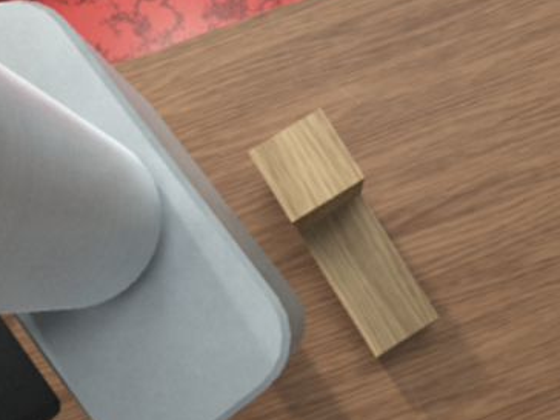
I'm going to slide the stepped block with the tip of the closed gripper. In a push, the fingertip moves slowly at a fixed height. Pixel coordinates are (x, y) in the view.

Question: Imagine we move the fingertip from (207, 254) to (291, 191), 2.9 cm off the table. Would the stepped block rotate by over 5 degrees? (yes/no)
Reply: yes
